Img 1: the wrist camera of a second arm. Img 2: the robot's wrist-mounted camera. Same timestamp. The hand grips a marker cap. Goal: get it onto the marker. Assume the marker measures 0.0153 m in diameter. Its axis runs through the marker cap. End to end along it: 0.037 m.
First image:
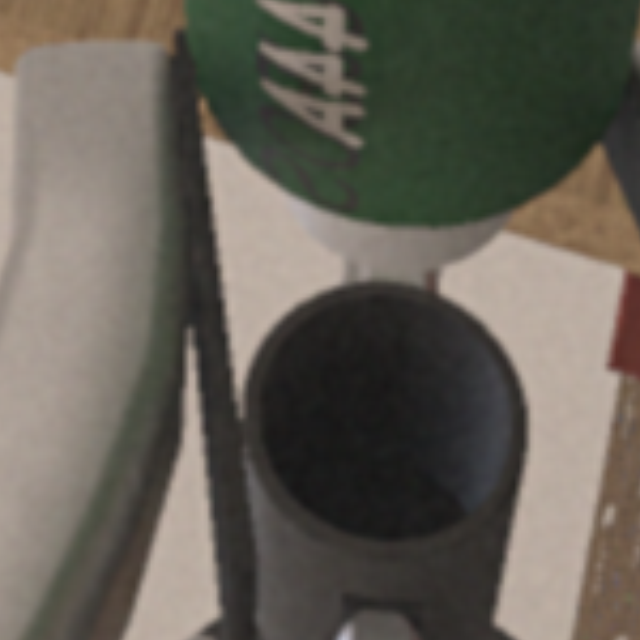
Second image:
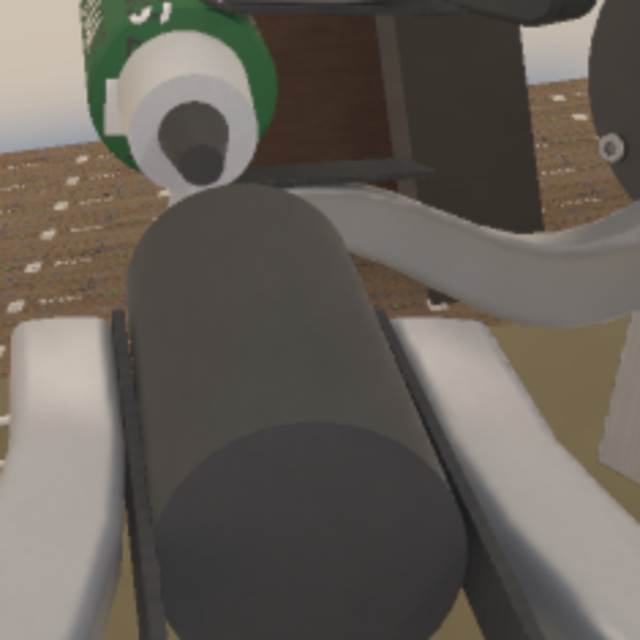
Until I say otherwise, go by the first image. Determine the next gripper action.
It's lined up and straight, so slide it straight on.
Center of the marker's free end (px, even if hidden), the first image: (394, 226)
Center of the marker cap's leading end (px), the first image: (383, 414)
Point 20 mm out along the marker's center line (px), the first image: (386, 364)
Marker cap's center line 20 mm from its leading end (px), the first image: (377, 515)
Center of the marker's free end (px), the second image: (201, 165)
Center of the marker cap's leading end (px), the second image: (239, 287)
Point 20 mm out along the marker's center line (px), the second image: (224, 249)
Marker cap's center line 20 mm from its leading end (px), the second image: (271, 413)
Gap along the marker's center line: 27.5 mm
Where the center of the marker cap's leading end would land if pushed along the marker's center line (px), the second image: (205, 165)
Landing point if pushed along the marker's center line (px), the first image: (394, 232)
